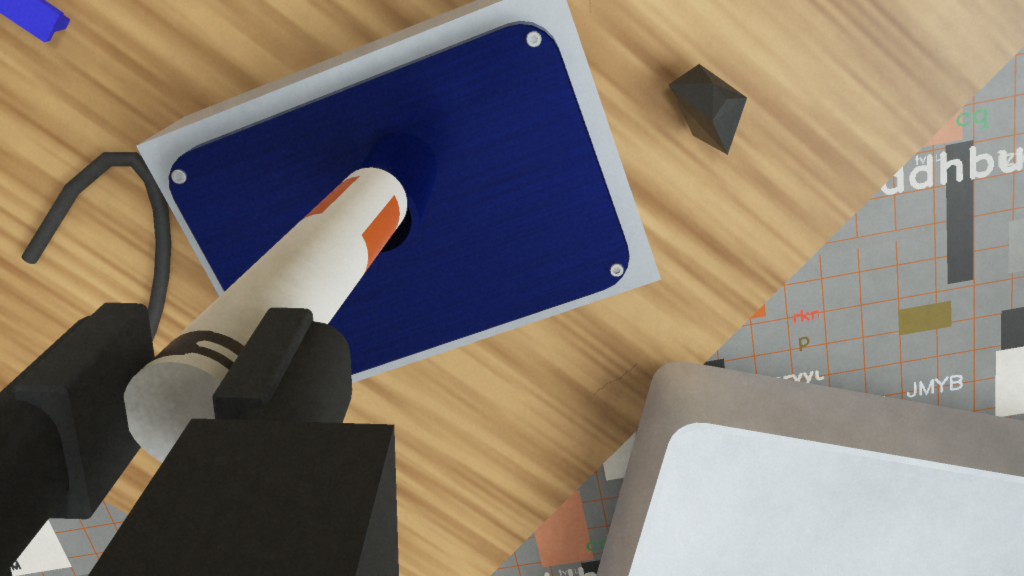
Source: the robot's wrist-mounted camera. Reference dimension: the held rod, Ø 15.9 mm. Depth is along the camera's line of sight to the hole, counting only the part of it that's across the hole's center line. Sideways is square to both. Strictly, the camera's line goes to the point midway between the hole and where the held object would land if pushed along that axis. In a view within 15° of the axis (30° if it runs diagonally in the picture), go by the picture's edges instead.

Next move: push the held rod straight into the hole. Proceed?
No. Tilt the held rod's rear end 5.0° right, pivoting on its tip. Shift the held rod 2.6 mm right and 5.6 mm farther from the camera. Then guide it straight in.
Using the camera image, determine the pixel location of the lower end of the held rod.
(373, 201)
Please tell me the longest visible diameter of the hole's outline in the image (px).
71
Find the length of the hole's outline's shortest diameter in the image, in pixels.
65
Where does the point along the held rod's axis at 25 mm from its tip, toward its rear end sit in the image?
(342, 236)
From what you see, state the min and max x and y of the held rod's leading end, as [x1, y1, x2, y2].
[339, 167, 406, 233]
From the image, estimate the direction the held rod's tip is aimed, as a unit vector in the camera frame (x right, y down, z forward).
[0.10, -0.37, 0.92]
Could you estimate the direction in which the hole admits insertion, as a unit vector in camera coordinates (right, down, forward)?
[0.02, -0.39, 0.92]
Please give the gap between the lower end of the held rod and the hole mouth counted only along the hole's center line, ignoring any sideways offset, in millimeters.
5.1
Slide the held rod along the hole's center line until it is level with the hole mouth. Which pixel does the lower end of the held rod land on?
(376, 194)
